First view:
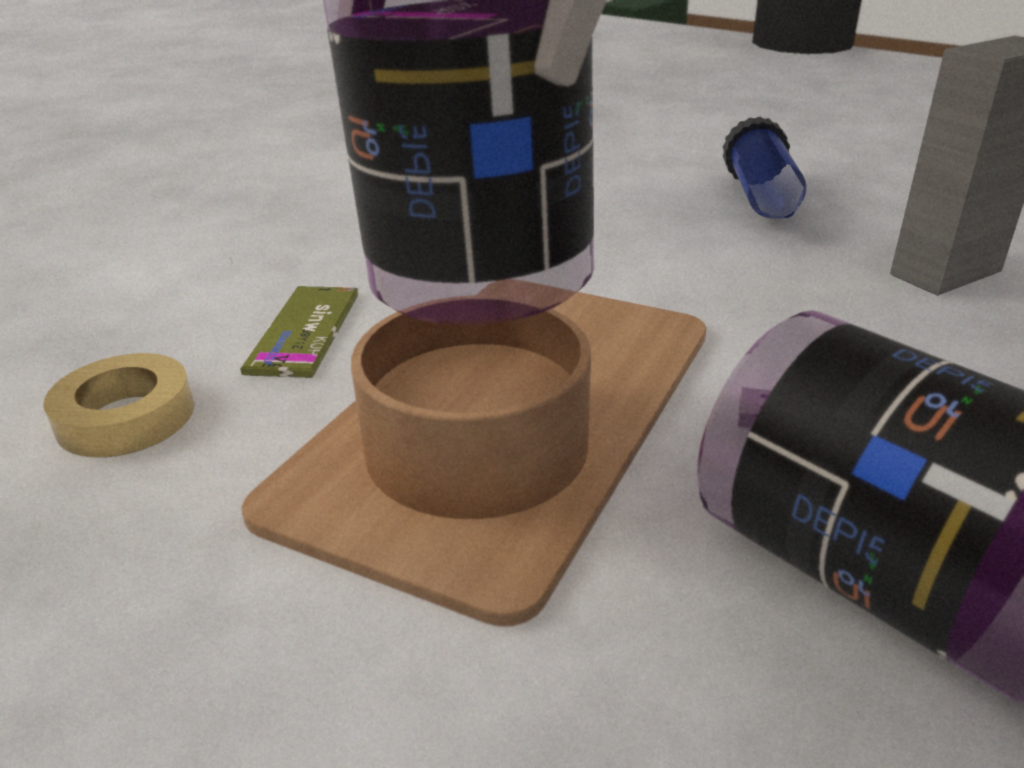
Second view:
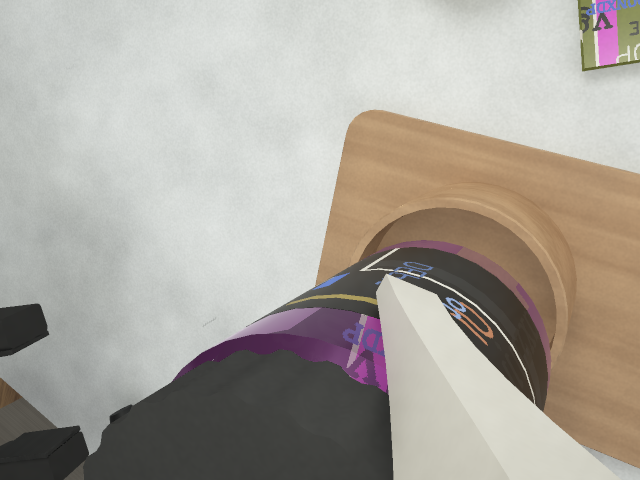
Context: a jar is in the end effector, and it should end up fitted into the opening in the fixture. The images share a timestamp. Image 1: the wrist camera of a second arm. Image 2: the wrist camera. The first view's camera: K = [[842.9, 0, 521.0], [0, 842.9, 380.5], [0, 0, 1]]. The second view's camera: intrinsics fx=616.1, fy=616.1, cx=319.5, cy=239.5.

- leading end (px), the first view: (482, 277)
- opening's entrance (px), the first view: (471, 349)
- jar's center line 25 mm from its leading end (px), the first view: (472, 162)
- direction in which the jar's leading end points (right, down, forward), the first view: [0.05, 0.85, 0.52]
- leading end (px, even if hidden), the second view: (432, 348)
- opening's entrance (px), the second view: (446, 309)
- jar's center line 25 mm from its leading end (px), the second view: (396, 396)
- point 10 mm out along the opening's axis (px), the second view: (435, 323)
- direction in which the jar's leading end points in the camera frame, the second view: [0.42, -0.18, 0.89]
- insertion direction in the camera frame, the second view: [0.44, -0.22, 0.87]
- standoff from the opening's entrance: 17.4 mm
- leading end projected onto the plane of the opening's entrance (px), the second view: (452, 321)
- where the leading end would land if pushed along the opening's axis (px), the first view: (485, 347)
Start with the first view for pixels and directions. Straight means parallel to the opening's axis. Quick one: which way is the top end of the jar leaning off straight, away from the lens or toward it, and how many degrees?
Away from the lens, 2°
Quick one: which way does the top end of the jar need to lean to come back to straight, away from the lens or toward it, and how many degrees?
Toward the lens, 2°
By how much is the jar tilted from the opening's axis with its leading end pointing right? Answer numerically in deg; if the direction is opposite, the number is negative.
+2
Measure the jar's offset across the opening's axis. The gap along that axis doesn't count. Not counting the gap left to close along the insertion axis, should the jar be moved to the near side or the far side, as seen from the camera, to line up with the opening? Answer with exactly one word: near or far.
near
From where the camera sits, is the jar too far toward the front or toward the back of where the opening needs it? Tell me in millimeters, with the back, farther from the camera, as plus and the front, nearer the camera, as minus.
+0.6 mm
